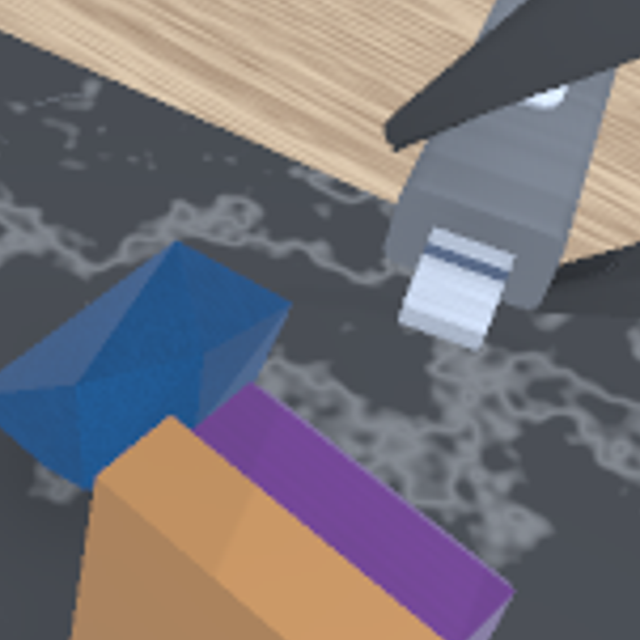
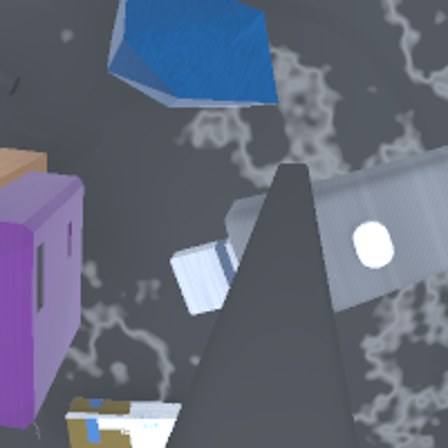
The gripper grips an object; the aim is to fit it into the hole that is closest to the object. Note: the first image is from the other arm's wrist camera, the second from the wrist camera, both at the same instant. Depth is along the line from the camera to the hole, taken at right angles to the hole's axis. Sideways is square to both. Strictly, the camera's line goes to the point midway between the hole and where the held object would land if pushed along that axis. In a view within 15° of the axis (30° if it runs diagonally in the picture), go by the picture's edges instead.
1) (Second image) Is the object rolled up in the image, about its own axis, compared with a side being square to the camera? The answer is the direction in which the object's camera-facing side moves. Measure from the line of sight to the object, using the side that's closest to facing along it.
No
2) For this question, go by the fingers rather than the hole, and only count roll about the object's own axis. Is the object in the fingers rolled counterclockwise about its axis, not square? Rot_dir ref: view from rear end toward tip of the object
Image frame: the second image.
No
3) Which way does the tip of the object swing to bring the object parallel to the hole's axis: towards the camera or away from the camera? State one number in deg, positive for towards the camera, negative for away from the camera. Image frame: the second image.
15.9
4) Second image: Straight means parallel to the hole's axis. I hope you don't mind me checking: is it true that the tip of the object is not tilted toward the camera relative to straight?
Yes
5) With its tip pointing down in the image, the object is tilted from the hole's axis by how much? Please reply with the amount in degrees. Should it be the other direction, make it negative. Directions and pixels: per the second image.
17.4
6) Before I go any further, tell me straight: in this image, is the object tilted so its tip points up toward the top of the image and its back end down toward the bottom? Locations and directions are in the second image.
No
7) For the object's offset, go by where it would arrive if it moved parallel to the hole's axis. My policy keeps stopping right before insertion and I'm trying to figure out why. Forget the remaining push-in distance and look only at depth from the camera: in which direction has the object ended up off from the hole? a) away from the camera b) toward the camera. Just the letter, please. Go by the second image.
b
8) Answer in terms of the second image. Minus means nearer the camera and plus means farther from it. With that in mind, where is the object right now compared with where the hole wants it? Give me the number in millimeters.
-3.9 mm
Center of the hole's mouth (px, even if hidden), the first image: [321, 469]
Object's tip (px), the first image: [440, 328]
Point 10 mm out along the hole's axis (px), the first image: [369, 426]
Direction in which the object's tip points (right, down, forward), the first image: [-0.41, 0.81, -0.43]
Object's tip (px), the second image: [182, 283]
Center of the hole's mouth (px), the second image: [40, 277]
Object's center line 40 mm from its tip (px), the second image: [389, 224]
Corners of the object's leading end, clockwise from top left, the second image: [174, 253], [194, 305], [190, 313], [170, 260]
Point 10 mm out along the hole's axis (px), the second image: [91, 283]
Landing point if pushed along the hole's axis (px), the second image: [36, 269]
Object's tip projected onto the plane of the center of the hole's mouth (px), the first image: [310, 442]
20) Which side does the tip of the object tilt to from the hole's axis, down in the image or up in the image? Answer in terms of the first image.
Down
